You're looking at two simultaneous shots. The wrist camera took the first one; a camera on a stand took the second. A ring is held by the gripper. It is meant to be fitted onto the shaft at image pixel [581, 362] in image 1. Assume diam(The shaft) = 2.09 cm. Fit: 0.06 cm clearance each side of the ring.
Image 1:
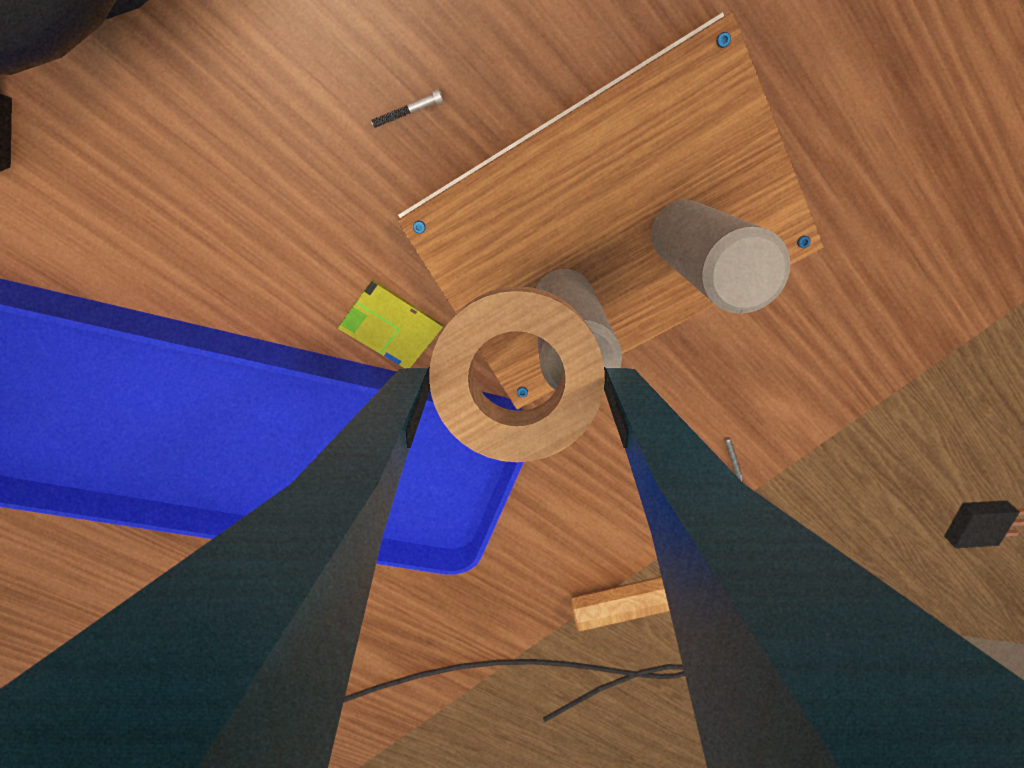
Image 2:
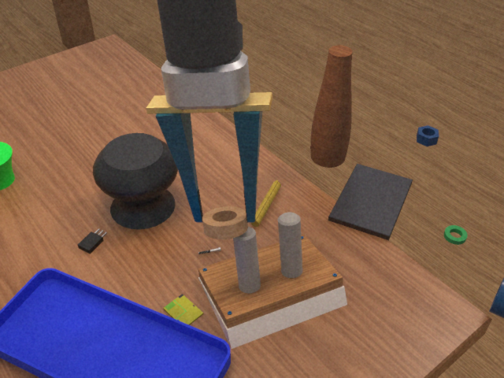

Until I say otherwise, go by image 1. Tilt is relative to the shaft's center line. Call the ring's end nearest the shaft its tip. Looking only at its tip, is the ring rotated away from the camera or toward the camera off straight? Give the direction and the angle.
Away from the camera, 9°

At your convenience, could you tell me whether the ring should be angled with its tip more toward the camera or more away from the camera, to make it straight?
Toward
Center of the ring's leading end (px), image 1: (518,367)
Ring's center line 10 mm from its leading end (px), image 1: (517,376)
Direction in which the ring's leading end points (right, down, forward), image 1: [0.03, -0.24, 0.97]
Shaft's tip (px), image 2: (243,231)
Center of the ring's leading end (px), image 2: (226,229)
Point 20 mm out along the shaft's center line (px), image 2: (241,213)
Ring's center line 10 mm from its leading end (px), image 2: (224,219)
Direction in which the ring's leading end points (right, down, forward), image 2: [0.09, 0.92, 0.39]
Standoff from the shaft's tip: 3.0 mm
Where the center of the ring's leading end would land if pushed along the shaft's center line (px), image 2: (226,231)
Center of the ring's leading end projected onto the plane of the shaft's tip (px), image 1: (518,363)
